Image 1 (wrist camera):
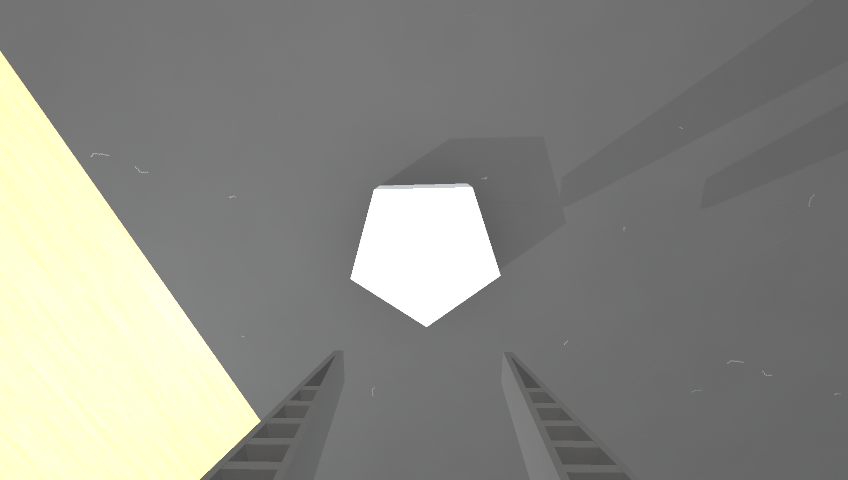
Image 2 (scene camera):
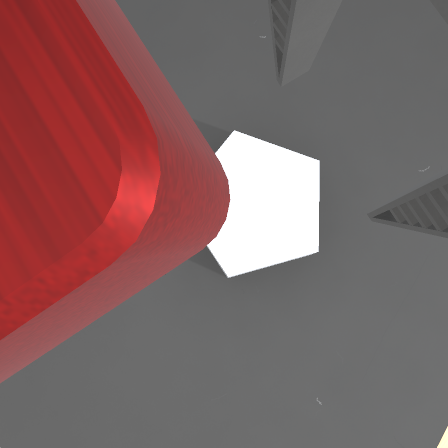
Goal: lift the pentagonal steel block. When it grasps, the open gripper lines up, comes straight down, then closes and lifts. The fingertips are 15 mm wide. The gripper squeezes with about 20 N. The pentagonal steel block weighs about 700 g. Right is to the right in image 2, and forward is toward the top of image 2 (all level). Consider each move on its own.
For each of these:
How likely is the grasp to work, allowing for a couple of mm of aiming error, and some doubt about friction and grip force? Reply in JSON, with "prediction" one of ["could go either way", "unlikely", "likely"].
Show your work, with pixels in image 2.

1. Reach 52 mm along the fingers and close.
Open fingertips: (280, 121) and (347, 222)
Their height above the table: 11 mm
Way in: clear.
The fingers overlap it by 12 mm from their tips.
They meet a corner or a slope.
That's too steep for friction to hold.
Answer: {"prediction": "unlikely"}

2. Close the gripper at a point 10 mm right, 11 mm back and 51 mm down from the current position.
Open fingertips: (299, 140) and (368, 243)
Their height above the table: 12 mm
Way in: clear.
The fingers overlap it by 10 mm from their tips.
They meet a corner or a slope.
That's too steep for friction to hold.
Answer: {"prediction": "unlikely"}
